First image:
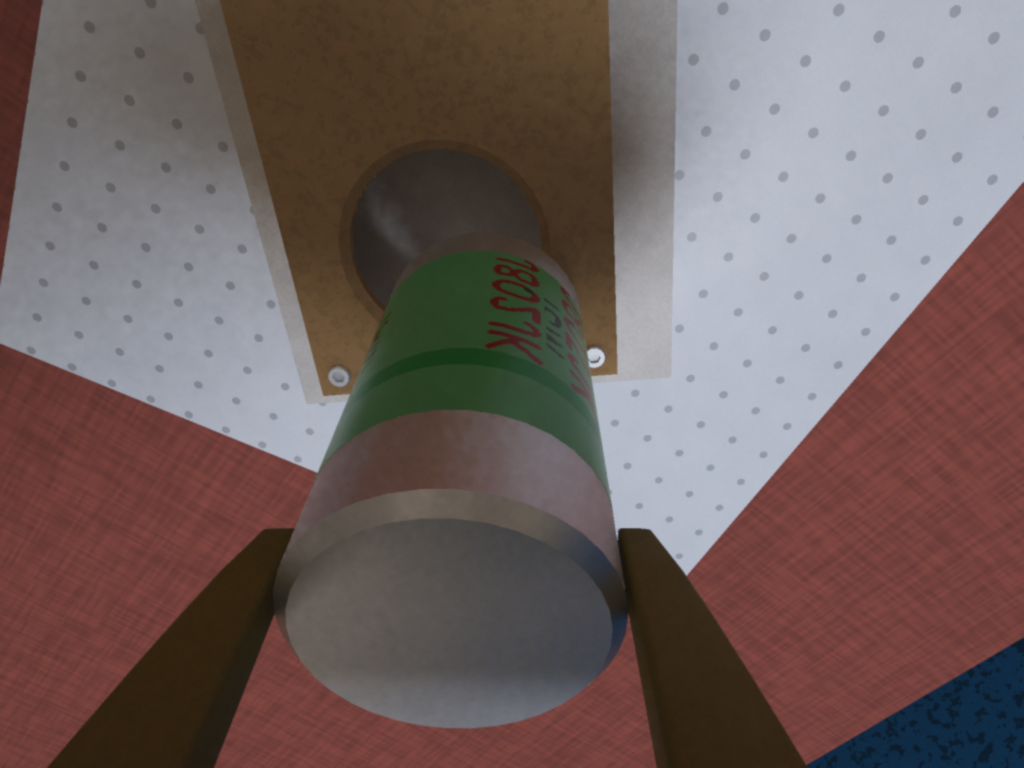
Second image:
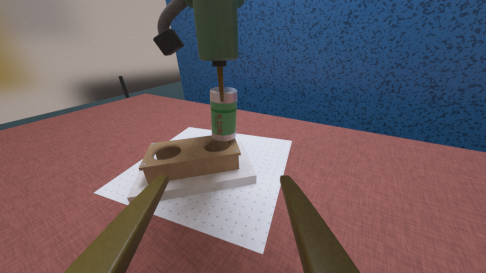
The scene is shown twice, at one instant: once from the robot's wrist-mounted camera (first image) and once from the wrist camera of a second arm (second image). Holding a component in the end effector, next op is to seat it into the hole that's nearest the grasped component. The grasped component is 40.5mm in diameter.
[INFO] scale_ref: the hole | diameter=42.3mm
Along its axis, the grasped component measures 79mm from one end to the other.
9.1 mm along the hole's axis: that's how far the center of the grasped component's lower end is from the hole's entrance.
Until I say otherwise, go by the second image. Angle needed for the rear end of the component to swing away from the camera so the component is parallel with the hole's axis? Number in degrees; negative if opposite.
0
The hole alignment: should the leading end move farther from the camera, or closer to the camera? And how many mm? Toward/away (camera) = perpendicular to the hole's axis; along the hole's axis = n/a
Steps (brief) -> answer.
The second image: leading end at (223, 136), hole at (217, 144)
The first image: leading end at (485, 320), hole at (444, 251)
Let g be the gap along the axis, d the offset away from the second image's camera, and s the offset to the right in the second image
s ≈ 12.7 mm
In the second image it looks 12.1 mm out along the axis: 0.87 g + 0.5 d - 0.01 s = 12.1
In the first image it looks 13.6 mm across the axis (right is positive): 0.89 d + 0.46 s = 13.6
Solving: g = 9.0 mm, d = 8.7 mm
So: 8.7 mm closer
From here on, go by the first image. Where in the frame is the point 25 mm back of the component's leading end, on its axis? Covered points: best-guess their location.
(478, 382)
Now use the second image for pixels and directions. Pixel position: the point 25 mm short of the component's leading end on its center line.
(223, 122)
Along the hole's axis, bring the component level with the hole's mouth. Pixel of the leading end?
(224, 141)
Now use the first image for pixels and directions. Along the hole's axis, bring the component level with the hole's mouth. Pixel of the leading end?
(488, 305)
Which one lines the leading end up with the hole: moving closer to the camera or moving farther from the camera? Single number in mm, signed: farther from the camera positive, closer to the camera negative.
-9.1
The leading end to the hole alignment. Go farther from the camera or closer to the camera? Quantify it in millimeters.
9.1 mm closer
